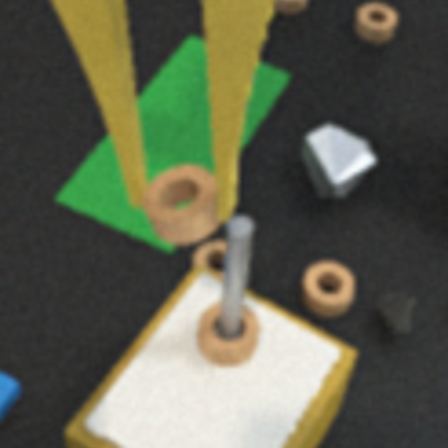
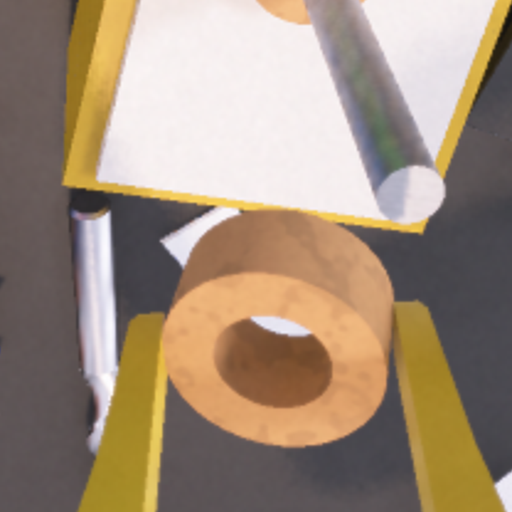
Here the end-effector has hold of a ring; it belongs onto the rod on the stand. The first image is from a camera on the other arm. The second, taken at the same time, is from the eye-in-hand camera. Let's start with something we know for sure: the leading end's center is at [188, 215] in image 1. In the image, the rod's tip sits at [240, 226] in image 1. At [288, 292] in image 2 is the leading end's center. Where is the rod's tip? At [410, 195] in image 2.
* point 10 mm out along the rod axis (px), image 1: [242, 200]
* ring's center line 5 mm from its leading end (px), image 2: [278, 336]
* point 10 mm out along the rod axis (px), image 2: [442, 273]
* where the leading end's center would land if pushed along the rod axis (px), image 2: [279, 251]
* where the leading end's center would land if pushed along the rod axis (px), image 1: [188, 228]
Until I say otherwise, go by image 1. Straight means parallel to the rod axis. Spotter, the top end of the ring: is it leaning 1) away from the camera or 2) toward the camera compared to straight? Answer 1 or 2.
1
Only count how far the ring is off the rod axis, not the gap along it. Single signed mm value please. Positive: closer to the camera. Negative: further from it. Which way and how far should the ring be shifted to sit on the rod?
-1.9
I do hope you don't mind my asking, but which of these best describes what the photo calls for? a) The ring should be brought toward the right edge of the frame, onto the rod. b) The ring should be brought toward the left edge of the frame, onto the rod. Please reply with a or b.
a
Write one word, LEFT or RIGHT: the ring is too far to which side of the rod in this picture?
LEFT
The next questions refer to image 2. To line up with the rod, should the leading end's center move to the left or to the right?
right
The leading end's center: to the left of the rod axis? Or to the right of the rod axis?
left
